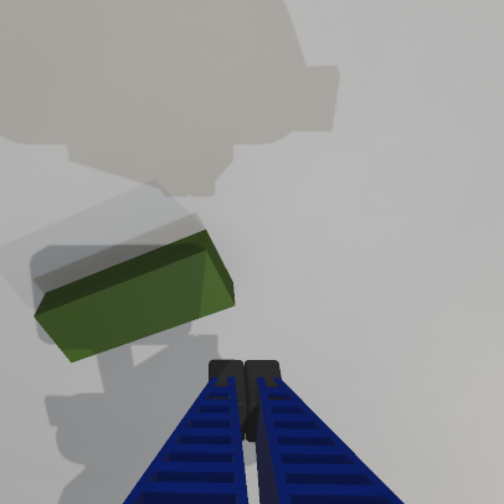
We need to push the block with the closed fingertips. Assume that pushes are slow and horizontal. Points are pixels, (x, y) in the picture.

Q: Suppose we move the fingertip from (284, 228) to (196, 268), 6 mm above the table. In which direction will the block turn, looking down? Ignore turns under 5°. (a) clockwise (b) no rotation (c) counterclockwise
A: b
